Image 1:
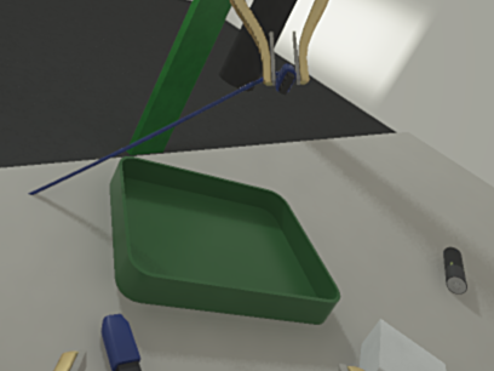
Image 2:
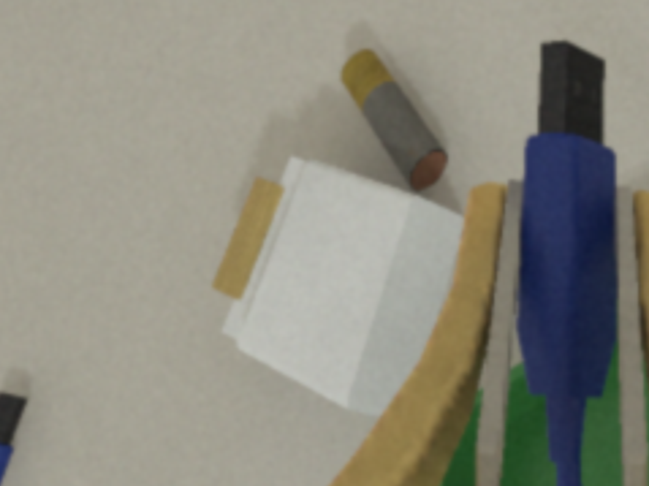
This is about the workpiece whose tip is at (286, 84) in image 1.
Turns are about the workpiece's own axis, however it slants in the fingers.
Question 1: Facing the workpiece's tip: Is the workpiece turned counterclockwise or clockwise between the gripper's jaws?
clockwise
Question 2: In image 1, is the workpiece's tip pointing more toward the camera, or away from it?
toward
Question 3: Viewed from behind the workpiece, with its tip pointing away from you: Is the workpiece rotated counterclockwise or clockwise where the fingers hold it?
counterclockwise
